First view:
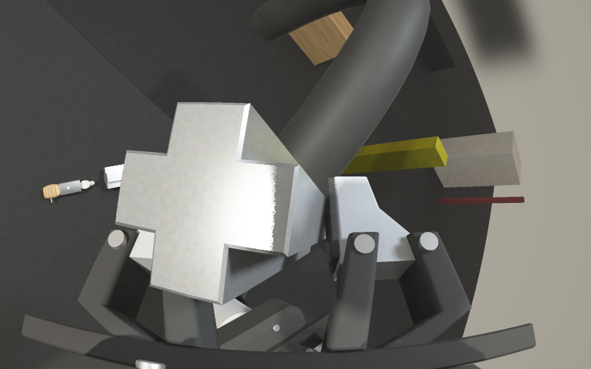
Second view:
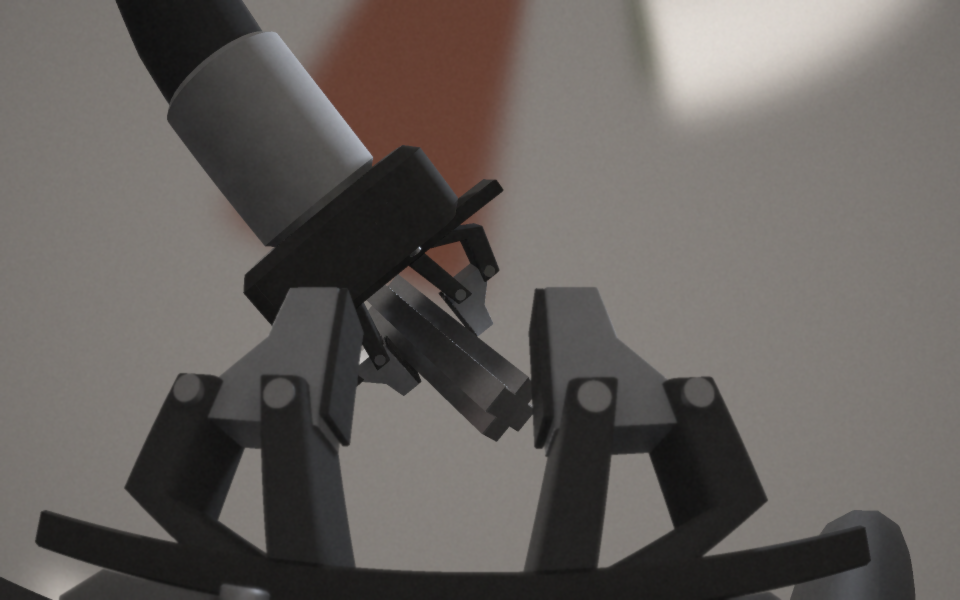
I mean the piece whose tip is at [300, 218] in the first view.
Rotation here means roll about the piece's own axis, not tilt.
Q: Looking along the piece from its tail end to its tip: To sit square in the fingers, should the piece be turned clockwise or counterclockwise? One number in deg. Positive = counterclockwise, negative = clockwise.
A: 7.3
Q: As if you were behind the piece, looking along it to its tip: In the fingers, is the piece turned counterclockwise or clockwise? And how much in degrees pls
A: clockwise, 7.3°
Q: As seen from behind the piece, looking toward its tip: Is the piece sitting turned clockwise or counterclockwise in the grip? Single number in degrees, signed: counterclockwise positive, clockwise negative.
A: -7.3
